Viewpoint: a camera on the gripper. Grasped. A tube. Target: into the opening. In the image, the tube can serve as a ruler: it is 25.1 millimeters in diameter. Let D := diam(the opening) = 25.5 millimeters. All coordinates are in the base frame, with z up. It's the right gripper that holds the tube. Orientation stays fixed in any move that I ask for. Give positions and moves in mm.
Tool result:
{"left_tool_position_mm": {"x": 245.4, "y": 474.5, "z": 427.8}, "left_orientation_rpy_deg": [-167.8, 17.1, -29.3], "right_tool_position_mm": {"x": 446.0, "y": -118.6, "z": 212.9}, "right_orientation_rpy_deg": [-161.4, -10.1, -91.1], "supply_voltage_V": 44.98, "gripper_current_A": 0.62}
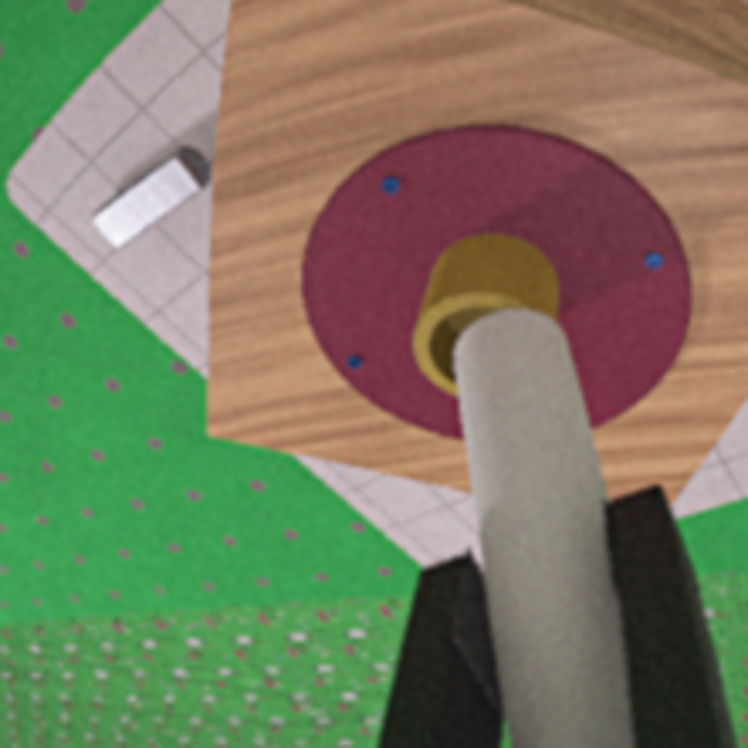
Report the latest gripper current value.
0.62 A
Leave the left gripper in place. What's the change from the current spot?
{"x": 0.0, "y": 0.0, "z": 0.0}
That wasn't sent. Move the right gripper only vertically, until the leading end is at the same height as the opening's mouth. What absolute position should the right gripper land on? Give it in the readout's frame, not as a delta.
{"x": 446.0, "y": -118.6, "z": 208.9}
